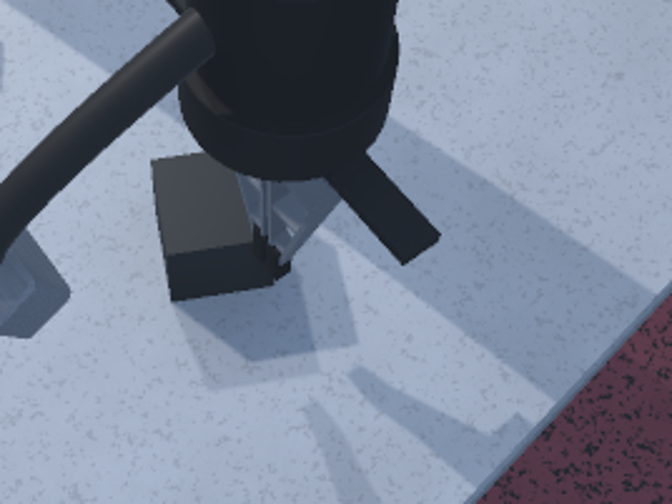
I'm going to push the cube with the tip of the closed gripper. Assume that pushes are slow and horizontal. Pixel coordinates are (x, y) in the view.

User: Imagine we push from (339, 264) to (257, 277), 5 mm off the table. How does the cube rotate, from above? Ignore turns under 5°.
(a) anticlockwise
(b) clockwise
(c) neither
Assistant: b
